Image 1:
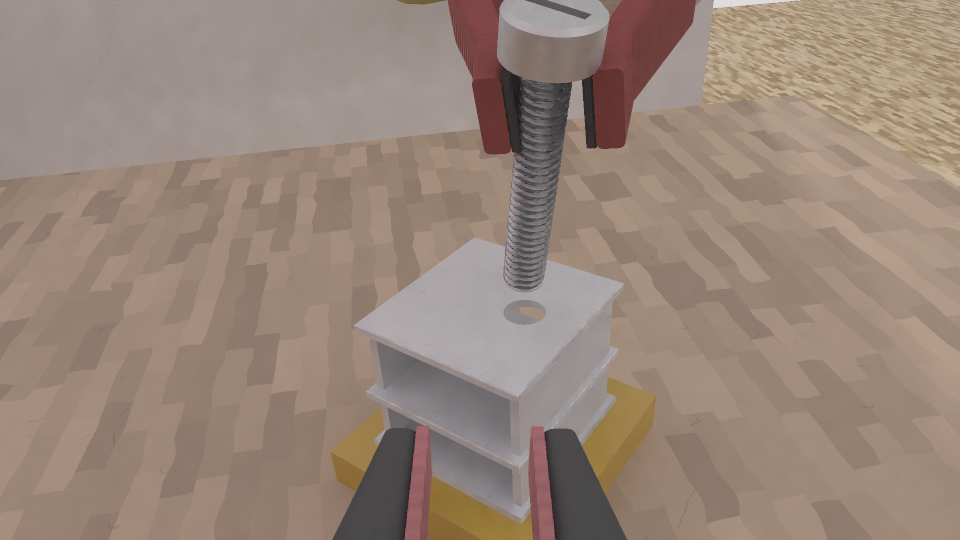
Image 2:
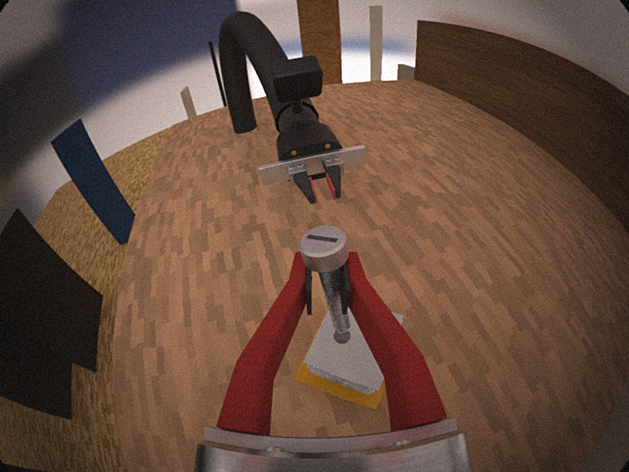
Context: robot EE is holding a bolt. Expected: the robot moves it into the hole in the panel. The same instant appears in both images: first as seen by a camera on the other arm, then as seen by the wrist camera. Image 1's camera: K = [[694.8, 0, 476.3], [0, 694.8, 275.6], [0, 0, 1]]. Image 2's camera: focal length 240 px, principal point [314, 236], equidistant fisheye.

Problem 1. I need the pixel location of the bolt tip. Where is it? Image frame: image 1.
[523, 278]
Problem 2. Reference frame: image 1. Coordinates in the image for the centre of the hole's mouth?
[524, 312]
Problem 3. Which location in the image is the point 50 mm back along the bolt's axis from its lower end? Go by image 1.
[540, 130]
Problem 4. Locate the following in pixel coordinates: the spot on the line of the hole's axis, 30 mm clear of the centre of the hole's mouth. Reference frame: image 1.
[522, 224]
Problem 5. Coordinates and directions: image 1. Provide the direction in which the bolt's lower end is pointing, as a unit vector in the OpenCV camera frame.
[-0.03, 0.71, 0.71]
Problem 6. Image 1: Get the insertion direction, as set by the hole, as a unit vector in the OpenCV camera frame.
[0.05, 0.84, 0.54]
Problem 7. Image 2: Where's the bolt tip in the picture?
[342, 326]
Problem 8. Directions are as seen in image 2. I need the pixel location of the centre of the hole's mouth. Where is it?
[342, 335]
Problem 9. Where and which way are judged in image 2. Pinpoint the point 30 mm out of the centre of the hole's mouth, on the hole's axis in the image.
[343, 322]
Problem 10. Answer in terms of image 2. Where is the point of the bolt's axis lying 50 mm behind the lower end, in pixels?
[331, 280]
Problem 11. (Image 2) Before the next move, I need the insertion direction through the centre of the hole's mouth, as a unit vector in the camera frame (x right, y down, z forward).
[0.08, 0.66, 0.75]
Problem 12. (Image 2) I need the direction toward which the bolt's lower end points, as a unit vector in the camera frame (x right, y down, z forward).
[0.20, 0.78, 0.60]
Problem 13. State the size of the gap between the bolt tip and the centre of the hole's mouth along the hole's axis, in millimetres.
13.8 mm
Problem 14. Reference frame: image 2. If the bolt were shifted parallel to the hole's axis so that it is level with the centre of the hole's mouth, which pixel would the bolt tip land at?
[341, 332]
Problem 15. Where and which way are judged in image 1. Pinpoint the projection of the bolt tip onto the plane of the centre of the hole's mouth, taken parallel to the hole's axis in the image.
[523, 317]
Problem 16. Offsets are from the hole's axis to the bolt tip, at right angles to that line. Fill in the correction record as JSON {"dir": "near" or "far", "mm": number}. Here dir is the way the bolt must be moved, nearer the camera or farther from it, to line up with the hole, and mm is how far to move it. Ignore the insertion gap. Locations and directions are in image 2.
{"dir": "near", "mm": 2.9}
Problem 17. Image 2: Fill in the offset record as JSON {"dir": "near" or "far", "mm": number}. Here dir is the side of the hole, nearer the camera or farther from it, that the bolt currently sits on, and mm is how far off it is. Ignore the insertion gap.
{"dir": "far", "mm": 2.9}
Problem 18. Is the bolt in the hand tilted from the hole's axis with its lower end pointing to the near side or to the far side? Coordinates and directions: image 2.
Near side
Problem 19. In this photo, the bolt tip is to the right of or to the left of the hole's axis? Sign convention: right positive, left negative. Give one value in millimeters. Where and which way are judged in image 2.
-0.6
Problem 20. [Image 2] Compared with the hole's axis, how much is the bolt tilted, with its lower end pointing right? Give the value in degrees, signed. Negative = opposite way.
8.5
